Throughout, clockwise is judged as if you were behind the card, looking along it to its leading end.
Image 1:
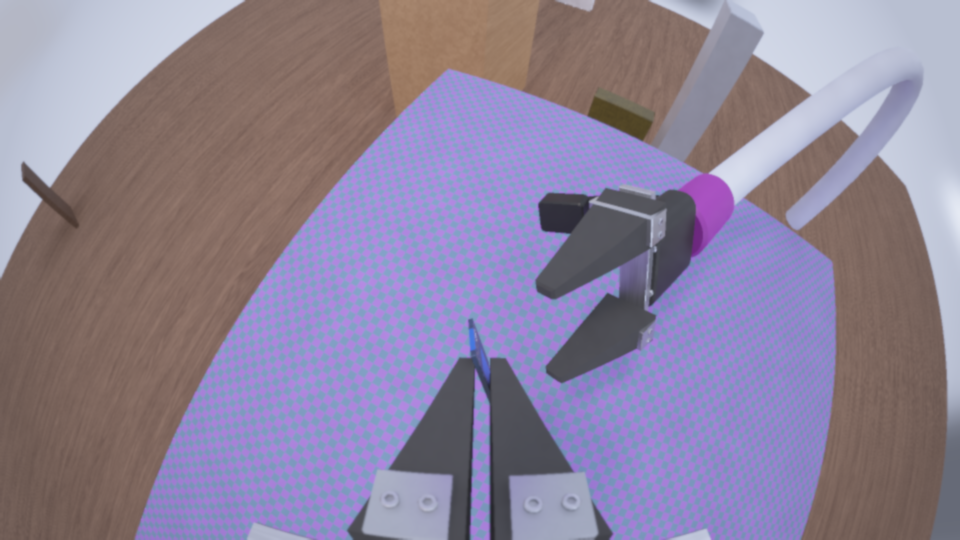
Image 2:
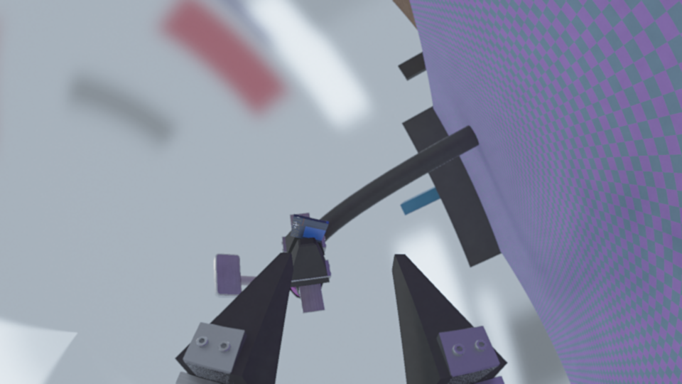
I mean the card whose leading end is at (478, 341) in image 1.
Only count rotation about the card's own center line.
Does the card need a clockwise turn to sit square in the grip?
yes

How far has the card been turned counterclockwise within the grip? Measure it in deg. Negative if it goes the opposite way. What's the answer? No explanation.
18

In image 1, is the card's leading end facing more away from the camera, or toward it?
away
